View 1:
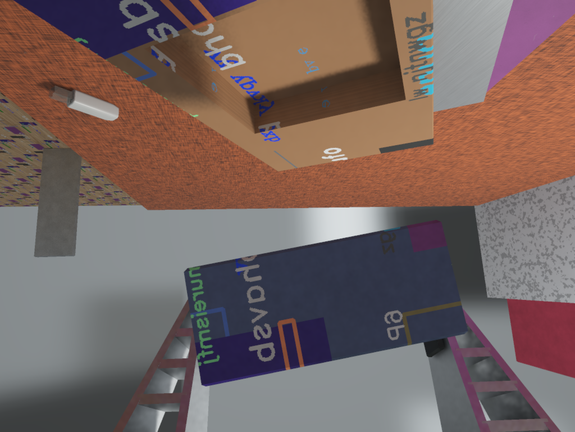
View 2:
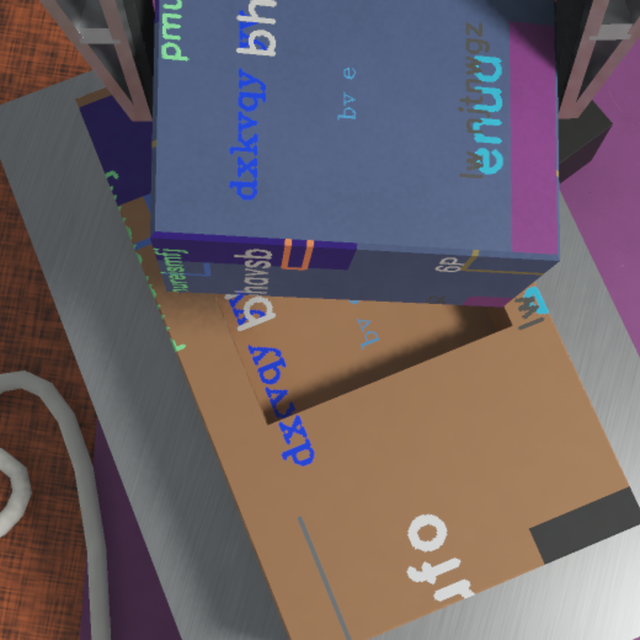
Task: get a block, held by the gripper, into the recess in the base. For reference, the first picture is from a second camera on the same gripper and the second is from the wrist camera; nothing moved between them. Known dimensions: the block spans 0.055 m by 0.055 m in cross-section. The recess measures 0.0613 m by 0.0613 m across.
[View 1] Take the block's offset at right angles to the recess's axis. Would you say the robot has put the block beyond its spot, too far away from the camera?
Yes
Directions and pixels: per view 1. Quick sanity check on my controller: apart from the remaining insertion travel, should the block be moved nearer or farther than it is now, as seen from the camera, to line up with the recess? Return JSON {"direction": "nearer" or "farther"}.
{"direction": "nearer"}
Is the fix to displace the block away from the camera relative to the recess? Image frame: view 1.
No
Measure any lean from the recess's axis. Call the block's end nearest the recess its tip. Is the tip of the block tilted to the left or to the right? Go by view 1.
The tip is tilted to the left.
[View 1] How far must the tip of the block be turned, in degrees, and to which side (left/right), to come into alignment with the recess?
8 degrees, right
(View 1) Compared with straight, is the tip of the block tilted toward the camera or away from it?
The tip is tilted 4° toward the camera.
